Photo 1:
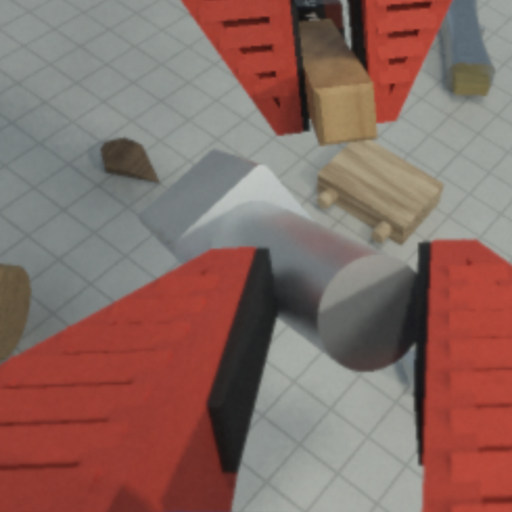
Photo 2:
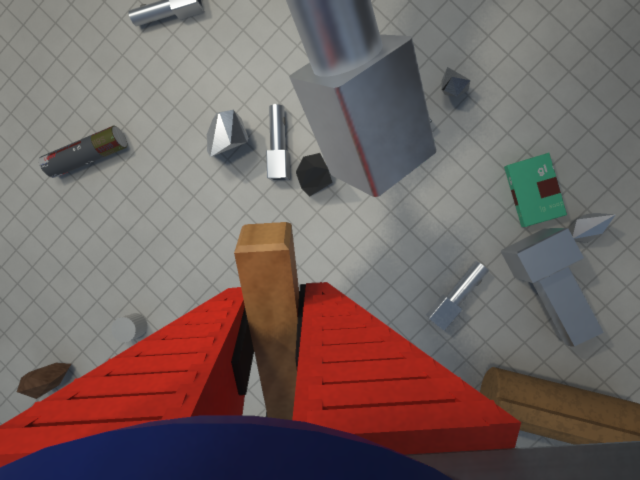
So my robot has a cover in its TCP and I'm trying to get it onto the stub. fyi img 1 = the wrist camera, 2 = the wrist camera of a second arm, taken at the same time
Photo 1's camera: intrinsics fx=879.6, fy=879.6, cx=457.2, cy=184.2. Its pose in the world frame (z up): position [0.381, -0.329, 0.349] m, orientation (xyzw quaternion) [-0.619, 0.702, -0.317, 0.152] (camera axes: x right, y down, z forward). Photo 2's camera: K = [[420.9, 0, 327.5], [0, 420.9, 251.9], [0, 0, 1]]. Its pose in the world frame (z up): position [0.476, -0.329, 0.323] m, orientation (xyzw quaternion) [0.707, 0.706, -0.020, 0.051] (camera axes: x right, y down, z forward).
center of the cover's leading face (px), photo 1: [210, 217]
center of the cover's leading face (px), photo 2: [381, 163]
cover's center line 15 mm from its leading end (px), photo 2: [357, 89]
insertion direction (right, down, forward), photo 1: [-0.25, -0.35, 0.90]

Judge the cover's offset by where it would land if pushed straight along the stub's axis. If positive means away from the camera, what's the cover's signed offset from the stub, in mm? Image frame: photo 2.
+10.5 mm

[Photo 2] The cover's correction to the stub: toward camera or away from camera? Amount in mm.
Toward camera, 10.5 mm.
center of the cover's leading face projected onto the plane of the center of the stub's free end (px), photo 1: [210, 199]

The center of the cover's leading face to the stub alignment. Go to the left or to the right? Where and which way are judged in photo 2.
left

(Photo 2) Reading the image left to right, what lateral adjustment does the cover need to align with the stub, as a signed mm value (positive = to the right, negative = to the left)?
-22.1 mm
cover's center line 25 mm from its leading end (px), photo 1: [269, 252]
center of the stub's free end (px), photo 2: [263, 233]

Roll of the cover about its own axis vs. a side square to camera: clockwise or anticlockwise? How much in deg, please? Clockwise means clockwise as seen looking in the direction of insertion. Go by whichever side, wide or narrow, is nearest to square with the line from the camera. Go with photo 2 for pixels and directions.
31° anticlockwise

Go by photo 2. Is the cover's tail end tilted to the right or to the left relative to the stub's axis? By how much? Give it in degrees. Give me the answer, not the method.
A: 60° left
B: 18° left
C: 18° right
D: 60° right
B

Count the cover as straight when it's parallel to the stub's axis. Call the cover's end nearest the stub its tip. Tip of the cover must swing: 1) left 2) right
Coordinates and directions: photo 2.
1
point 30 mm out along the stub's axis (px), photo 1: [380, 184]
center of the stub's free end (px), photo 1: [346, 116]

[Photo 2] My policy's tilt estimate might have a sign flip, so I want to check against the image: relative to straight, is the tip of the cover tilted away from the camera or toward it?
The tip is tilted away from the camera.

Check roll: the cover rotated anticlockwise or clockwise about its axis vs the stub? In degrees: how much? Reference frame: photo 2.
31° anticlockwise
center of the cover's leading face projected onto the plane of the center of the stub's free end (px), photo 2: [381, 199]

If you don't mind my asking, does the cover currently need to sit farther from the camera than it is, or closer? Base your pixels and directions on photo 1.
closer
